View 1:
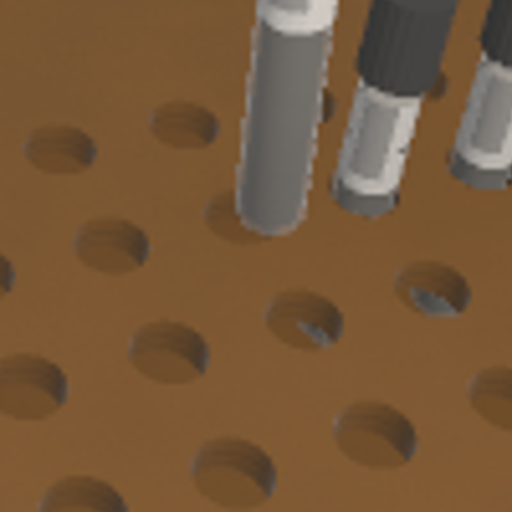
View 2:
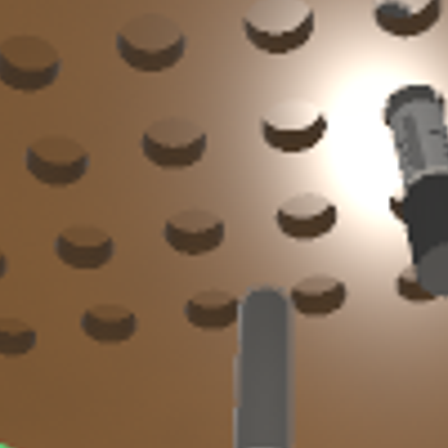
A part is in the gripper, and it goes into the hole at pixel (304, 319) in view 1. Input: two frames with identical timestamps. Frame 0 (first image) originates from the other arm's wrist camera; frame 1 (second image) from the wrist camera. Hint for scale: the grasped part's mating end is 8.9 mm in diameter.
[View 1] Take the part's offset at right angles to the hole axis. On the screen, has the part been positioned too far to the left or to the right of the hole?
It has been positioned too far to the left.

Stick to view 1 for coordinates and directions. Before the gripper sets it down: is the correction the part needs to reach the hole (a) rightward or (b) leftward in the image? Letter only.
a

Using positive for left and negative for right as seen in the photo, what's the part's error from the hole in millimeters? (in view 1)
+7.6 mm

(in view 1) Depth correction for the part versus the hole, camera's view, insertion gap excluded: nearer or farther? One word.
farther

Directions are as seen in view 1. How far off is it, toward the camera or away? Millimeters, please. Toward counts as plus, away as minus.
+3.5 mm

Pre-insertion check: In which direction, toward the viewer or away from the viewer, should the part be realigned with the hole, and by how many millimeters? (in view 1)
Away from the viewer, 3.5 mm

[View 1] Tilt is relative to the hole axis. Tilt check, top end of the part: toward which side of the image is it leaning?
Left

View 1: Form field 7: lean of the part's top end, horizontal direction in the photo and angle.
Left, 3.7°
